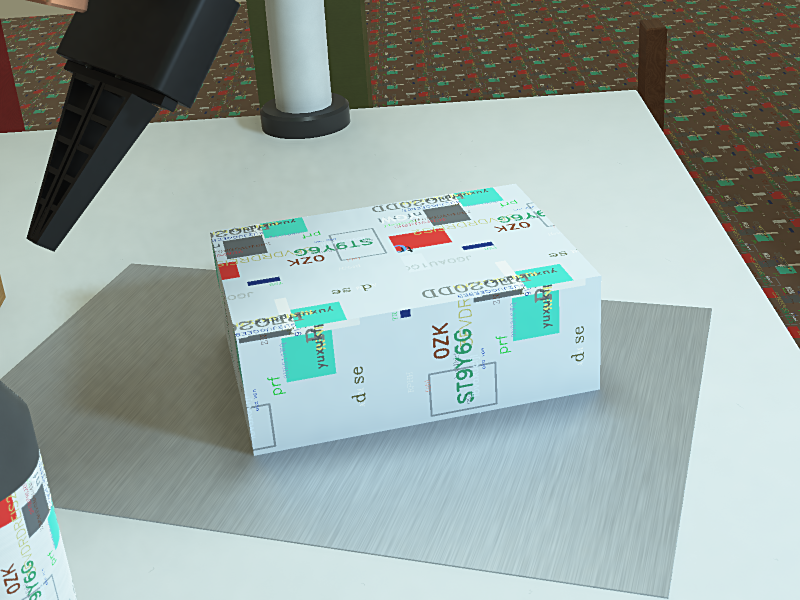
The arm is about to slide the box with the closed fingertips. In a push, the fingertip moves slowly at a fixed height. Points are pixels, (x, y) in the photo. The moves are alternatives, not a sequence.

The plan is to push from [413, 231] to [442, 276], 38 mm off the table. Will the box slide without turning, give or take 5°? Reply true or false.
false

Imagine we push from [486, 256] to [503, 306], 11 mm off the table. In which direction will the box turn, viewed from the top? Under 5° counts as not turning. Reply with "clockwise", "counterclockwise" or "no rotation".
clockwise

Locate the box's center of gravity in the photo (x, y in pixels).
[396, 307]
